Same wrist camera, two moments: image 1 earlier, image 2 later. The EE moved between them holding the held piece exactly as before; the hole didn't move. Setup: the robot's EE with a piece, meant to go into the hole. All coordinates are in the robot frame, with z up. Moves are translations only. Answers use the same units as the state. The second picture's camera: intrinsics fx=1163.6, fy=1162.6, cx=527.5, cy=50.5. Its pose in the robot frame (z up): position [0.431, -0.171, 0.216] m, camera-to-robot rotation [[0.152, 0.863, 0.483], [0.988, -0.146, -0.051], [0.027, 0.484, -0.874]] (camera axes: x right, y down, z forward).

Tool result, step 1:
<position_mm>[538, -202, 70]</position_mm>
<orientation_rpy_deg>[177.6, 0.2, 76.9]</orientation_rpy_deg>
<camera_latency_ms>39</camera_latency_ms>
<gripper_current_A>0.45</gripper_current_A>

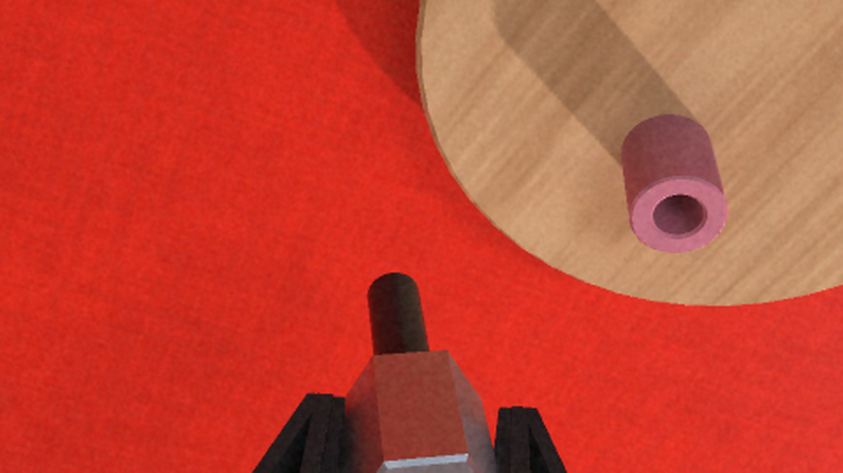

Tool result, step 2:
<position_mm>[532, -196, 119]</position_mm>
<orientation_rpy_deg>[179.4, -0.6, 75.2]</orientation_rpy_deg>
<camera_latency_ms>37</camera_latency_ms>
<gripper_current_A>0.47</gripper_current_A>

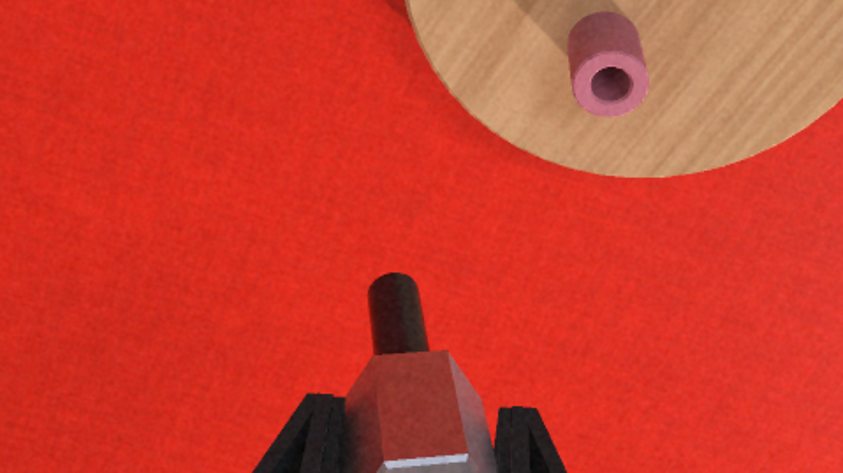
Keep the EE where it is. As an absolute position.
[532, -196, 119]

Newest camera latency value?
37 ms
